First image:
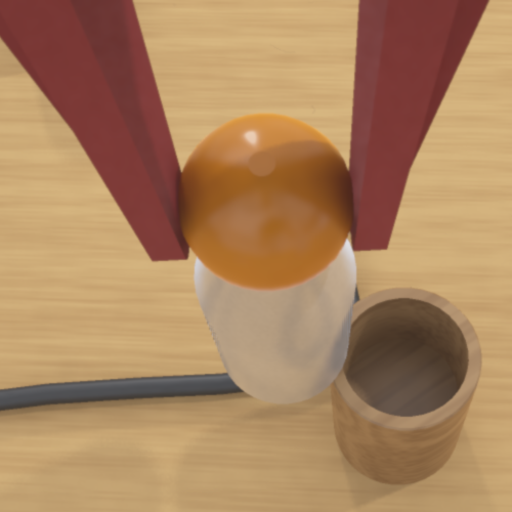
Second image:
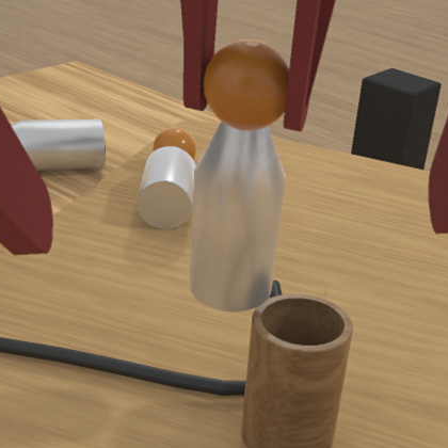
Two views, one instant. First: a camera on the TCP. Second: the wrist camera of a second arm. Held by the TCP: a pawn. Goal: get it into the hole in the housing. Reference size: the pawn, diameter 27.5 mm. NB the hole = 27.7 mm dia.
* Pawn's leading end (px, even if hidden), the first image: (283, 341)
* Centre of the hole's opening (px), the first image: (404, 355)
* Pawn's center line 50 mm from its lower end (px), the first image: (273, 258)
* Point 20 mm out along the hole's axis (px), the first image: (409, 319)
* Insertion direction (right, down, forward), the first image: [0.03, 0.41, 0.91]
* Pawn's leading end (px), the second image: (230, 285)
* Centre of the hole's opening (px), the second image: (302, 320)
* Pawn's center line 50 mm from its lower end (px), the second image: (242, 154)
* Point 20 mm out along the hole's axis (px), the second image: (309, 268)
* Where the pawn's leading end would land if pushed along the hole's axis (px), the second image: (229, 301)
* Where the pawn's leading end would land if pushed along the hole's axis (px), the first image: (286, 351)
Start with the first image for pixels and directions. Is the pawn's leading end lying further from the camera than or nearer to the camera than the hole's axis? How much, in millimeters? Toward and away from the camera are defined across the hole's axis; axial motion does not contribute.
Further, 2 mm
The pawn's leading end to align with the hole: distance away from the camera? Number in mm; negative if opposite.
-2
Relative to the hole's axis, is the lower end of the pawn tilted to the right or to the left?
Left
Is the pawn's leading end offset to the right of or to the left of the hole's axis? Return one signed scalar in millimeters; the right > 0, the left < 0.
-26
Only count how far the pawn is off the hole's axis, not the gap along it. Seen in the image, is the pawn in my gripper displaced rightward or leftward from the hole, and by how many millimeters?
Leftward, 26 mm
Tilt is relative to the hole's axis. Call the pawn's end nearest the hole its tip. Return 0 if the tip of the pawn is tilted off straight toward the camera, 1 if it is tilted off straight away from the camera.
1
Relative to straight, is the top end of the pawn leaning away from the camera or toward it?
It leans 6.6 degrees toward the camera.
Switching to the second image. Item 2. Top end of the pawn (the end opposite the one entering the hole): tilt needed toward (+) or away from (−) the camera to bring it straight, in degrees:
-6.9°
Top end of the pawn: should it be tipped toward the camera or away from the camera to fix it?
away
